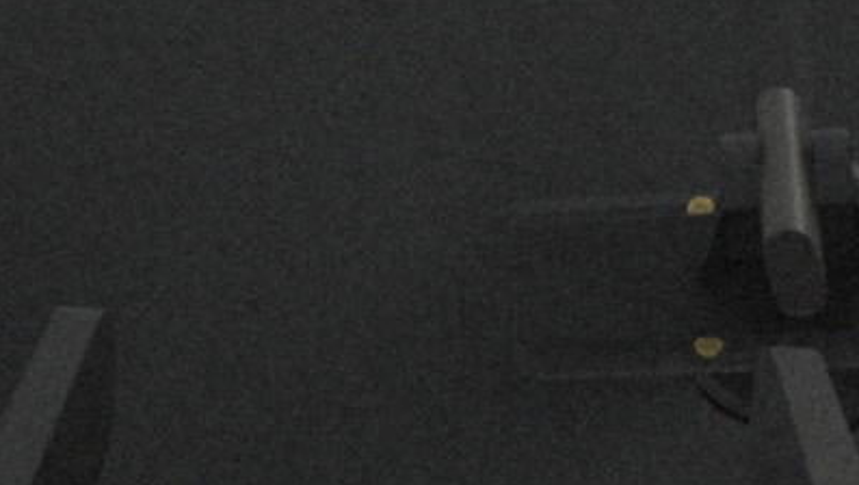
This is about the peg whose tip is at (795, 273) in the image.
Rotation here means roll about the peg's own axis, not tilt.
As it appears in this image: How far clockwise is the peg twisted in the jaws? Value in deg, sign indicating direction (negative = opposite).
-10
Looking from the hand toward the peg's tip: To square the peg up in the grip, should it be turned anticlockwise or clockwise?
anticlockwise
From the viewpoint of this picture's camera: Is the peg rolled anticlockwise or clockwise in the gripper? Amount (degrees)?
10° anticlockwise
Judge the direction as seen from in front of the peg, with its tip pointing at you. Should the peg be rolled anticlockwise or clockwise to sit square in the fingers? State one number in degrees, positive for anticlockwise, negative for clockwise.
-10
